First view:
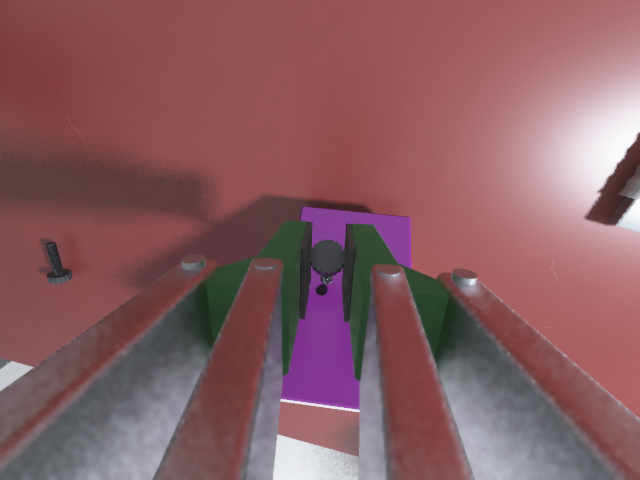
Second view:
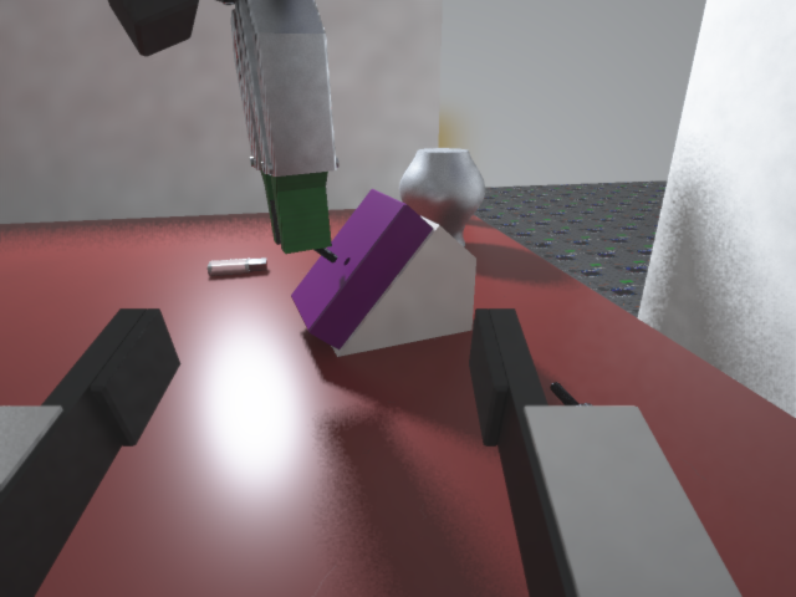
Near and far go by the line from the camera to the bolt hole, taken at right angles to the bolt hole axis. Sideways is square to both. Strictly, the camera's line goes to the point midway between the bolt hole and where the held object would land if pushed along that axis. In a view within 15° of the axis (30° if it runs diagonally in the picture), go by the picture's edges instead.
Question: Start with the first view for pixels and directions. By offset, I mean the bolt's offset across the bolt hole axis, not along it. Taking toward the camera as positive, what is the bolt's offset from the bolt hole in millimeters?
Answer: -3.0 mm

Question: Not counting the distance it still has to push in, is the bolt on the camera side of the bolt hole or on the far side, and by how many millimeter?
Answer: On the far side, 3.0 mm.

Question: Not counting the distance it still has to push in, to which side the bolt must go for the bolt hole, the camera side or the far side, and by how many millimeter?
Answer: To the camera side, 3.0 mm.

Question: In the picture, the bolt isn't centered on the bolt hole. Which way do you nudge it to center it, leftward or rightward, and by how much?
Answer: Leftward, 1.9 mm
